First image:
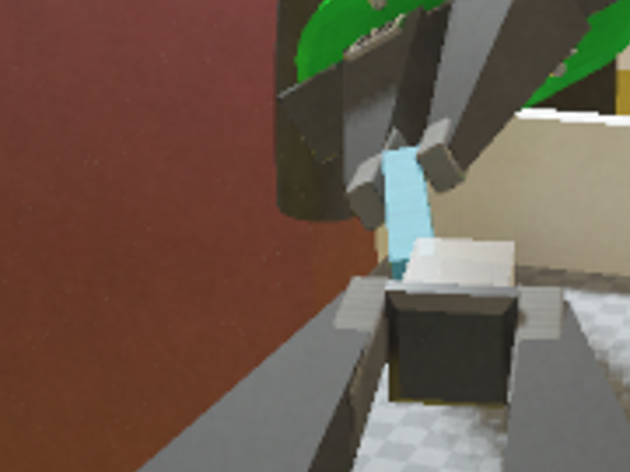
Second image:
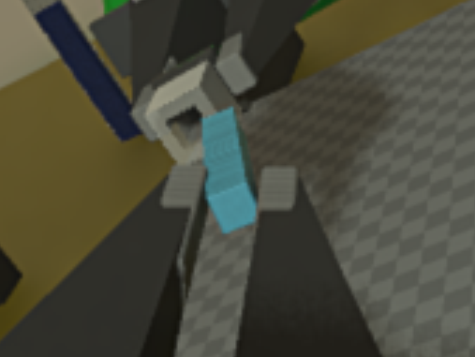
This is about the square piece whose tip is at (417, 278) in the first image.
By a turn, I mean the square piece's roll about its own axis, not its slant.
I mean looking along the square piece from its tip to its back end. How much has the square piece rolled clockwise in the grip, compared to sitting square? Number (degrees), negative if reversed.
22
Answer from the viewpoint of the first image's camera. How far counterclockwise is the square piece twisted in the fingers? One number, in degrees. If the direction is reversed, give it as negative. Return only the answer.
-22
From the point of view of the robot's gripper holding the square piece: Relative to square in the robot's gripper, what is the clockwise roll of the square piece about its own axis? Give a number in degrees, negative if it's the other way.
-22
